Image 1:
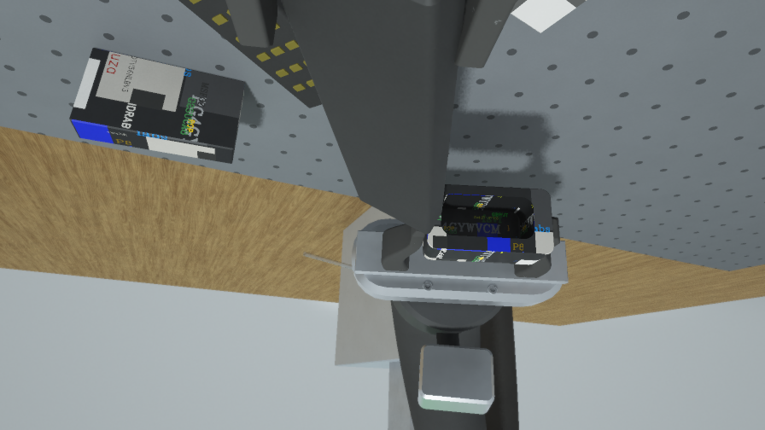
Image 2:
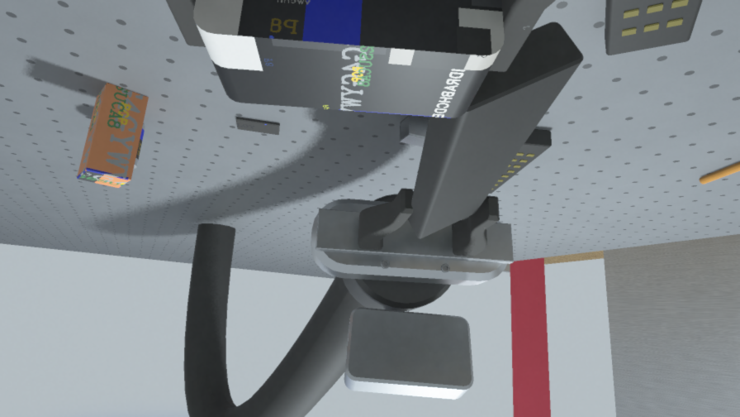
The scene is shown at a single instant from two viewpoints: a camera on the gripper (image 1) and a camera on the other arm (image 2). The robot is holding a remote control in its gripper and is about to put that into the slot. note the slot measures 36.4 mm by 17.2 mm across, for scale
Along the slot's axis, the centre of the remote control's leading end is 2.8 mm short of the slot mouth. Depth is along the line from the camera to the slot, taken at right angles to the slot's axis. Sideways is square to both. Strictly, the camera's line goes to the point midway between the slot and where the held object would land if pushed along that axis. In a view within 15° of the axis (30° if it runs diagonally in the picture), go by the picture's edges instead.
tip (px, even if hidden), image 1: (400, 204)
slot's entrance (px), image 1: (487, 216)
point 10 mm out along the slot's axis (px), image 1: (493, 208)
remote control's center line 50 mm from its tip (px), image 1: (391, 146)
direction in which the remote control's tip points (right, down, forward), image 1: [0.08, 0.32, 0.94]
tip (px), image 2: (512, 63)
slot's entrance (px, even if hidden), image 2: (355, 50)
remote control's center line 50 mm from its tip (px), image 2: (469, 156)
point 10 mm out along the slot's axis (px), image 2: (353, 78)
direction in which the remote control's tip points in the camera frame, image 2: [-0.02, -0.31, -0.95]
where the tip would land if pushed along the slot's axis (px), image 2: (517, 55)
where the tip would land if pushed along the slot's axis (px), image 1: (399, 206)
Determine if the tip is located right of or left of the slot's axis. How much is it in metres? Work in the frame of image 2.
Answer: right, 0.0326 m
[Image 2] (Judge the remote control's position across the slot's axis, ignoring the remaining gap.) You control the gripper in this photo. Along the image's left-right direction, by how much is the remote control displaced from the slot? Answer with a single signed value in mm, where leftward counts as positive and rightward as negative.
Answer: -32.6 mm
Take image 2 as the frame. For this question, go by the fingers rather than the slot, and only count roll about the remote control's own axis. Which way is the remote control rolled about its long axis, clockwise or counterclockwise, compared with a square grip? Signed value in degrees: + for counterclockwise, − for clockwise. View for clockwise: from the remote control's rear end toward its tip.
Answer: -27
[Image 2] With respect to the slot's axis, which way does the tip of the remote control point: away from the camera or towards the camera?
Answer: towards
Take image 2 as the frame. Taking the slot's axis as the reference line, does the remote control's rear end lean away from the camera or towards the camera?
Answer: away
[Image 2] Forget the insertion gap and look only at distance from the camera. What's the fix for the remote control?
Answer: Move it toward the camera.
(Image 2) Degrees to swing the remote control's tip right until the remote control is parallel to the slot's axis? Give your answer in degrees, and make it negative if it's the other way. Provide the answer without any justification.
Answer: 5
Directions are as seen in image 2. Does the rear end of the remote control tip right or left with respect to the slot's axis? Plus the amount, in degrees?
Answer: right, 5°
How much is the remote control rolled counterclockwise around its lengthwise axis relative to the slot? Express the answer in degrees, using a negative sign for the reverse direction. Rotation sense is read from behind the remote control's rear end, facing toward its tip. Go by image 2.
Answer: -27
